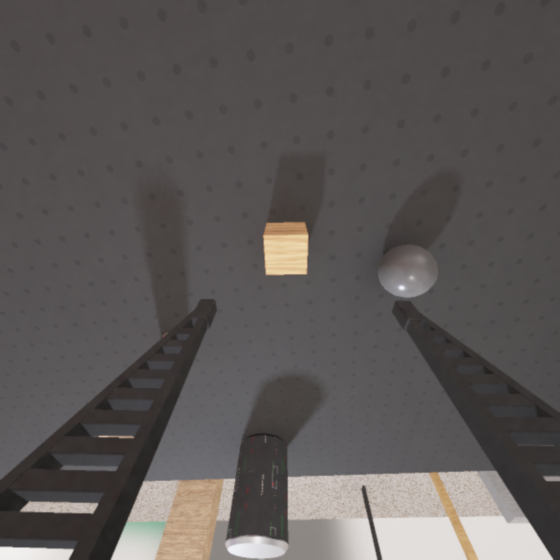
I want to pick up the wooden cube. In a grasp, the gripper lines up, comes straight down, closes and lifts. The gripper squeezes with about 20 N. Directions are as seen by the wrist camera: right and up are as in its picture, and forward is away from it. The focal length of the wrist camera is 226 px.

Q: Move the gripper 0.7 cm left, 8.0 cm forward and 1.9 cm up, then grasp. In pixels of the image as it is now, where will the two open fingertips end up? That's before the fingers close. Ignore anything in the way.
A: (234, 271) and (337, 272)

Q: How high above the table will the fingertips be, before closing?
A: 0.8 cm

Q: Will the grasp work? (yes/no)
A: no
